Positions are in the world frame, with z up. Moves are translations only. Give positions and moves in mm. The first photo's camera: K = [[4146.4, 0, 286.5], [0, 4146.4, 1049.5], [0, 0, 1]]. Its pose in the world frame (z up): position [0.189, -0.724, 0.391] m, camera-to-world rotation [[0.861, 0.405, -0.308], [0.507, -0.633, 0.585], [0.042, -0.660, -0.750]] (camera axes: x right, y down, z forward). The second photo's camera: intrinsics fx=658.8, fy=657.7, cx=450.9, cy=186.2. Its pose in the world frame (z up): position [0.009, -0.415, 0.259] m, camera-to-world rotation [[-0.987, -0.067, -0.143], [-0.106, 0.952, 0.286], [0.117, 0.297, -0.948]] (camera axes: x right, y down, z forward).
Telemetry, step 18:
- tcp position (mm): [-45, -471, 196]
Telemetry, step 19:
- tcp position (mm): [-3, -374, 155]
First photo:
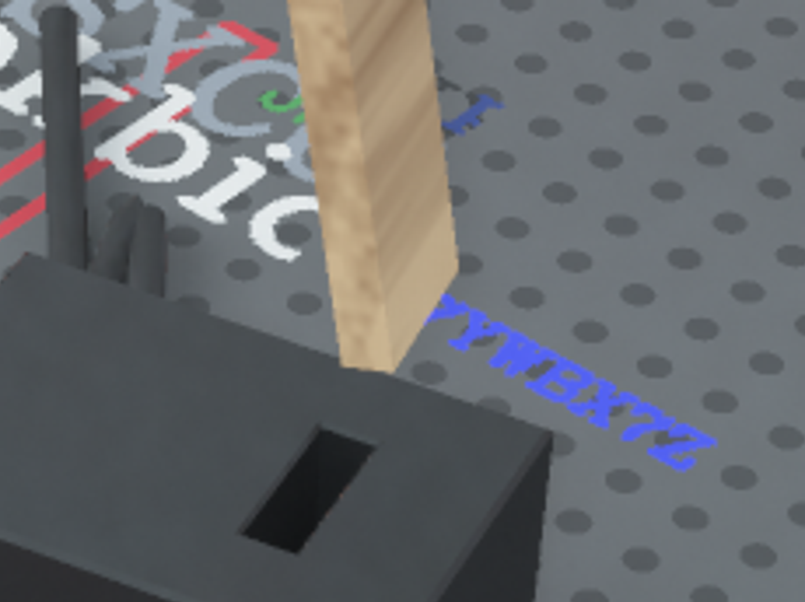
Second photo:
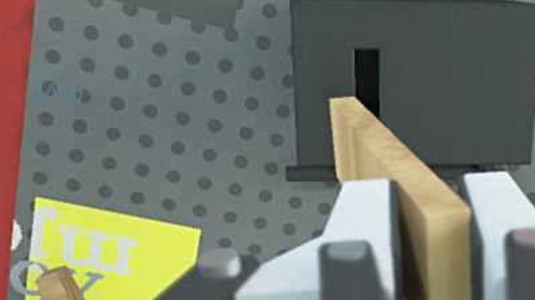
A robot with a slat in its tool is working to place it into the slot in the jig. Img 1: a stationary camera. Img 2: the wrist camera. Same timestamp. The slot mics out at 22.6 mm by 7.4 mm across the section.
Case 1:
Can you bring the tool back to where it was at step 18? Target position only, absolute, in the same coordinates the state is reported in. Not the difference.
[-45, -471, 196]

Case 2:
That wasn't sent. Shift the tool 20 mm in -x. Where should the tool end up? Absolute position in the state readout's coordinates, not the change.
[-23, -374, 155]

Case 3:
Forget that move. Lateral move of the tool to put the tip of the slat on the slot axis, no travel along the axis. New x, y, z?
[-8, -385, 155]
